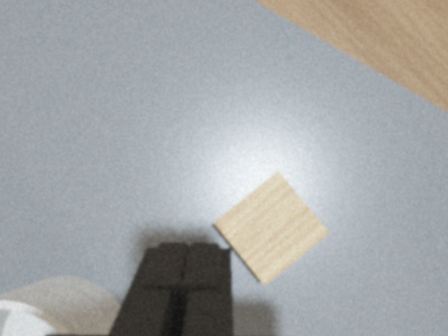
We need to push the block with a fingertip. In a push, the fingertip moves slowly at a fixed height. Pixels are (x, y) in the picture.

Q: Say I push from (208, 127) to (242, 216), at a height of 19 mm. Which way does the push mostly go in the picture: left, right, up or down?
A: down

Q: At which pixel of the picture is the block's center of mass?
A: (269, 227)

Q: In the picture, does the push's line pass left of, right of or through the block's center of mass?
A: Left of it

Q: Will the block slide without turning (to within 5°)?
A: No
